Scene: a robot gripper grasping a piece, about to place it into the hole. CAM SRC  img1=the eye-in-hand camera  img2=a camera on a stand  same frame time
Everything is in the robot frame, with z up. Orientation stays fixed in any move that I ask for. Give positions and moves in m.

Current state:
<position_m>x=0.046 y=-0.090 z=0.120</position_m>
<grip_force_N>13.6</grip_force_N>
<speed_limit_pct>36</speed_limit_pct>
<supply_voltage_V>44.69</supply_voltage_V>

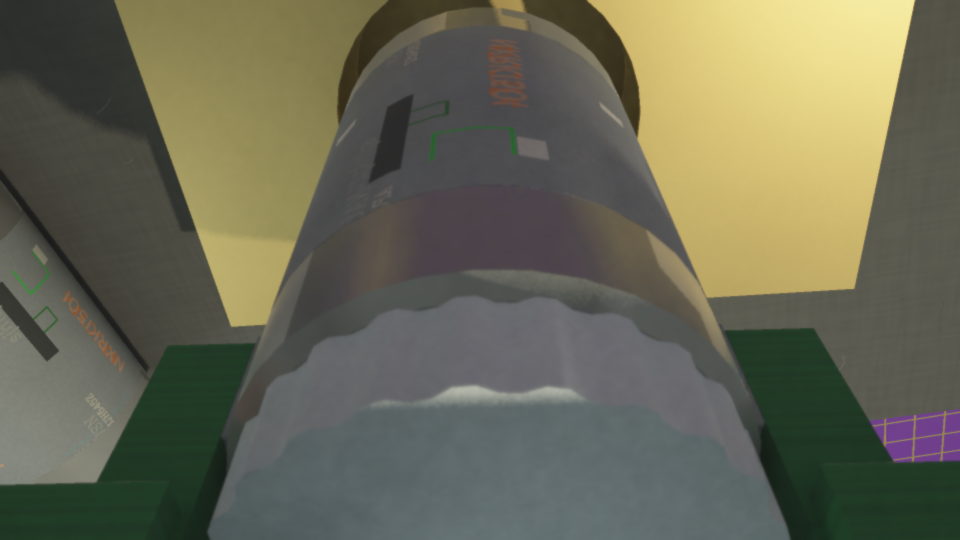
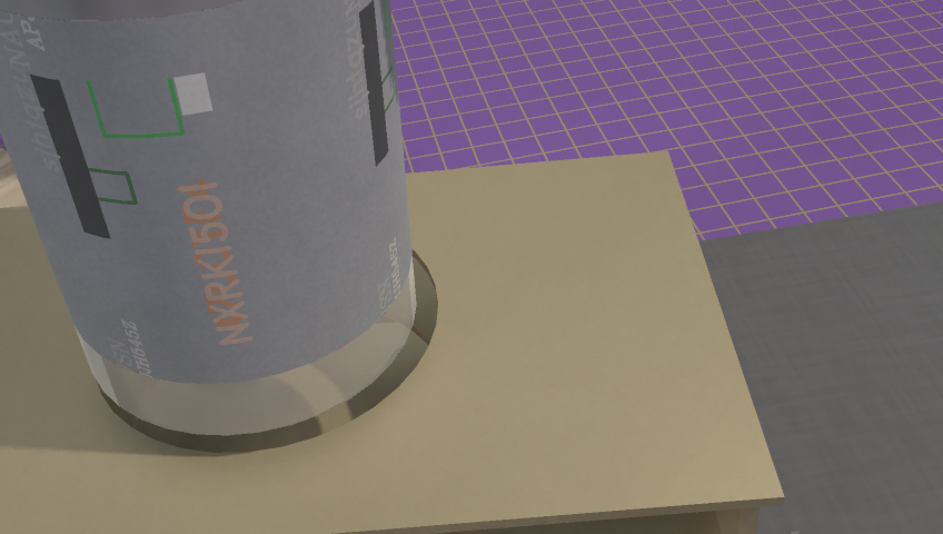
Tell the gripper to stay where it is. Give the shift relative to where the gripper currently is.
x=0.000 y=0.000 z=0.000
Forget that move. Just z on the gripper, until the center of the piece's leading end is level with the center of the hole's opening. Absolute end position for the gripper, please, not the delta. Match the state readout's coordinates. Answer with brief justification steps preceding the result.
Now at x=0.046 y=-0.090 z=0.120
Move by x=0.000 y=0.000 z=-0.004
x: 0.046 + 0.000 = 0.046
y: -0.090 + 0.000 = -0.090
z: 0.120 - 0.004 = 0.116
=> x=0.046 y=-0.090 z=0.116
